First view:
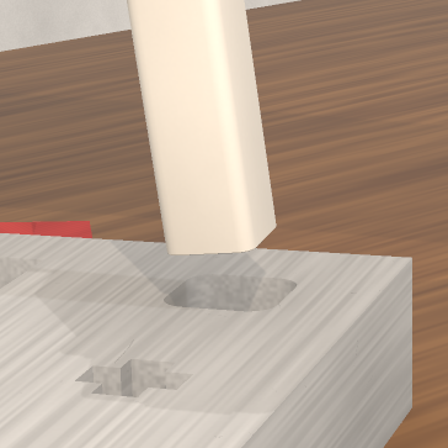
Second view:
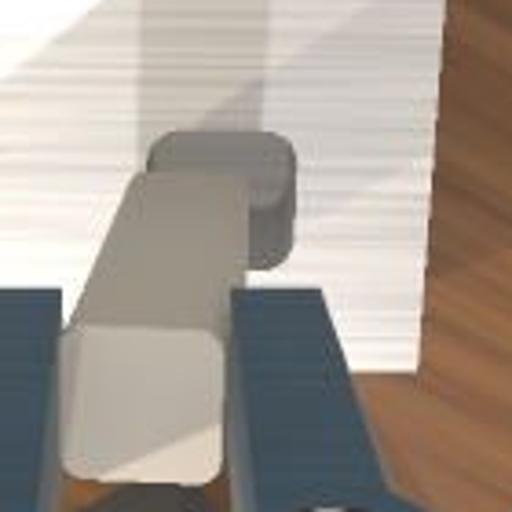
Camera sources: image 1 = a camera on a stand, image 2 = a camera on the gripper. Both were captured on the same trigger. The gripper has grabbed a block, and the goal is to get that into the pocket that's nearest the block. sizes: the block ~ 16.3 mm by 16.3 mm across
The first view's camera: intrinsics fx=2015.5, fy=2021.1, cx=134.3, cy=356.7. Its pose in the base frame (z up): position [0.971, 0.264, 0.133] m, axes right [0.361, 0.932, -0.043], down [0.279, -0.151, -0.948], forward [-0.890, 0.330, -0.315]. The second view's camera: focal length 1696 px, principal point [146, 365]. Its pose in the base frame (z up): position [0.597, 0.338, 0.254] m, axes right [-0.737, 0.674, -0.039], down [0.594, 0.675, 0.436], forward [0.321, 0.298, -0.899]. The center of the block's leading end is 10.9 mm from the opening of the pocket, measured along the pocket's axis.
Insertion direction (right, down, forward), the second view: [0.04, -0.44, 0.90]
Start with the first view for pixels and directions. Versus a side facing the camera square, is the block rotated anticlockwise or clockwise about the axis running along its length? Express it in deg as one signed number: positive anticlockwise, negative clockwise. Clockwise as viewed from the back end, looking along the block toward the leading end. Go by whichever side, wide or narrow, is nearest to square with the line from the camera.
-21
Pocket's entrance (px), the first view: [230, 292]
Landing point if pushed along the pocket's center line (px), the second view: [189, 203]
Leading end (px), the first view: [222, 239]
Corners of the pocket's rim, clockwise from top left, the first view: [155, 305], [195, 272], [303, 279], [268, 313]
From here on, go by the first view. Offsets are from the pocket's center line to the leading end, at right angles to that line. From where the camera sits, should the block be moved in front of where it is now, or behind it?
behind
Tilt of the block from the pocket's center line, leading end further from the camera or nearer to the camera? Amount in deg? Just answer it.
1° further
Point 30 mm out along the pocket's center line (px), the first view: [226, 126]
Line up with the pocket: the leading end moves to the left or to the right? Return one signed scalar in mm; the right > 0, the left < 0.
1.2
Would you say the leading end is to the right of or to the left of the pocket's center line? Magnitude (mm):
1.2 mm left
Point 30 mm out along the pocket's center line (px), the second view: [221, 286]
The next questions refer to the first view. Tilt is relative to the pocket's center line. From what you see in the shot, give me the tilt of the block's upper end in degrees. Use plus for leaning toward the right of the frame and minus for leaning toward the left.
-7°
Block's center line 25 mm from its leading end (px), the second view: [173, 286]
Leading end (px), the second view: [187, 231]
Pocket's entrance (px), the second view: [221, 201]
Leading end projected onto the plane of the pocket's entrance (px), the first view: [224, 299]
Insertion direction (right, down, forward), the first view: [0.04, 0.95, 0.31]
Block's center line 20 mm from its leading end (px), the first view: [205, 129]
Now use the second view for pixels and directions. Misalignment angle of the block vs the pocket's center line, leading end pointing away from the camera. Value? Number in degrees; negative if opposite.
6
